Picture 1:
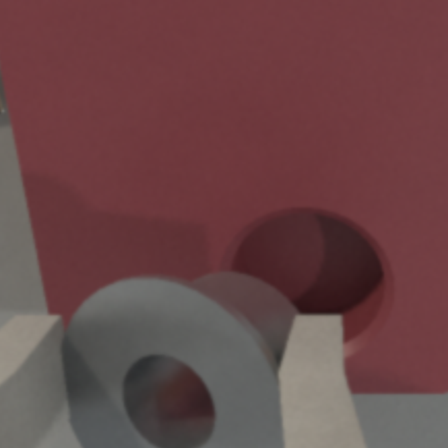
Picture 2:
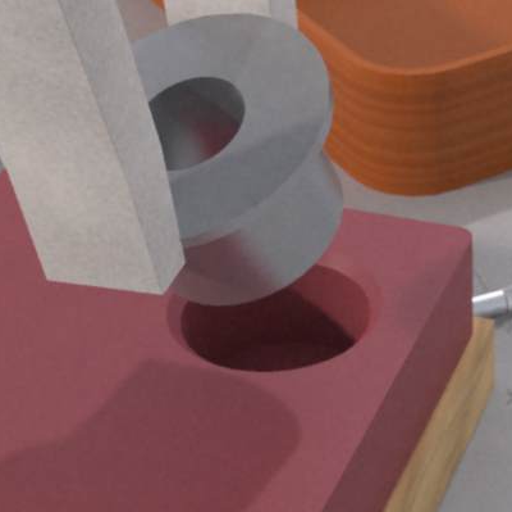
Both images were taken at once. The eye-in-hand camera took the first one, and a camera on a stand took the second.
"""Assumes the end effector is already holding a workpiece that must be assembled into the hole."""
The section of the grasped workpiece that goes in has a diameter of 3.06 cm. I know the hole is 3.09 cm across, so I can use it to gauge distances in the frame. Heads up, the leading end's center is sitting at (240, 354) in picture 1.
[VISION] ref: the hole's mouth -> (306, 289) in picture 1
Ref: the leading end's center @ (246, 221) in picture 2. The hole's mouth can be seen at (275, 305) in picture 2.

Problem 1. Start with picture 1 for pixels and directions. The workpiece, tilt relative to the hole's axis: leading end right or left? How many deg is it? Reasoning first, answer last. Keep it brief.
Leading end at (240, 354)
20 mm back along its center line: (175, 399)
If it were straight, that would be at (221, 421)
The difference has a component of 49.5 px left
At about 6.43 px/mm, that's 49.5 / 6.43 = 7.7 mm
Its rear end leans asin(7.7 / 20) = 23° that way, so its leading end points right
Final answer: right, 23 degrees
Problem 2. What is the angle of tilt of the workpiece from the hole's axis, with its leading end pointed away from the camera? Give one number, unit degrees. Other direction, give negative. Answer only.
3
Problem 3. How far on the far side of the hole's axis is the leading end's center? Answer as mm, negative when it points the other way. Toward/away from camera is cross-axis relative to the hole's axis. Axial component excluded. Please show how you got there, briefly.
Picture 1: leading end at (240, 354), hole at (306, 289)
Picture 2: leading end at (246, 221), hole at (275, 305)
Let g be the gap along the axis, d the offset away from picture 1's camera, and s the offset to the right in picture 1
s ≈ -9.2 mm
In picture 1 it looks 13.7 mm out along the axis: 0.47 g + 0.88 d + 0.05 s = 13.7
In picture 2 it looks 12.8 mm out along the axis: 0.81 g - 0.38 d + 0.44 s = 12.8
Solving: g = 22.7 mm, d = 4.0 mm
Final answer: 4.0
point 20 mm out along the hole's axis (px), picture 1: (296, 341)
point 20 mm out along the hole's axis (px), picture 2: (264, 199)
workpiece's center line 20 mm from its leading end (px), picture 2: (193, 132)
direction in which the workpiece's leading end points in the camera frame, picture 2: [0.26, 0.54, 0.80]
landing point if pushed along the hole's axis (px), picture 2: (259, 342)
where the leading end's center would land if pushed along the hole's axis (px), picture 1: (257, 294)
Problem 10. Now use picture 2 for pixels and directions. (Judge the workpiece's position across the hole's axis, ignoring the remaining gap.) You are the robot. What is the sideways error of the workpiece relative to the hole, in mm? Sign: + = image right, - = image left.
-3.1 mm
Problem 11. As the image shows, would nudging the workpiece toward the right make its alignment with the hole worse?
No
